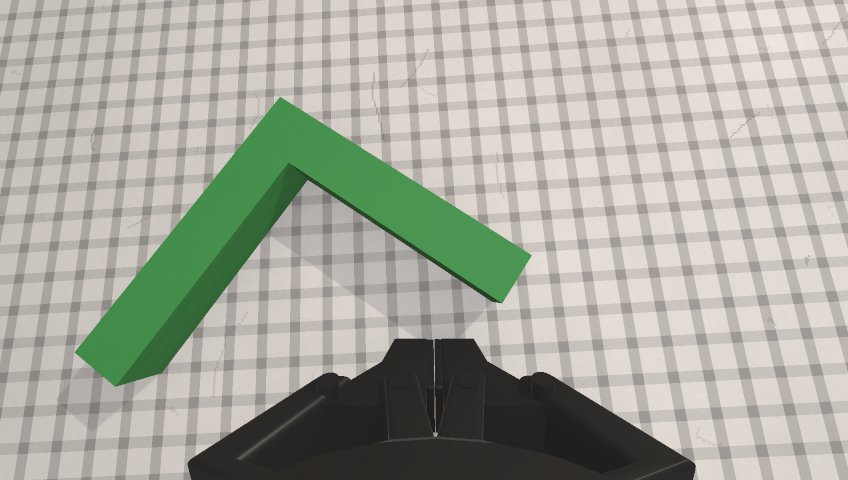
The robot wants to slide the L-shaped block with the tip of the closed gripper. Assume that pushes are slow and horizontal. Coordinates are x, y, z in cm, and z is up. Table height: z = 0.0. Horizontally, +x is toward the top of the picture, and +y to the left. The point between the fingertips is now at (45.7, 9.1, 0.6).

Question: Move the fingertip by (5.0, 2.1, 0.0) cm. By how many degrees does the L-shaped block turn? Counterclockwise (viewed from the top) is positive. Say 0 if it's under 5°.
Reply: 23
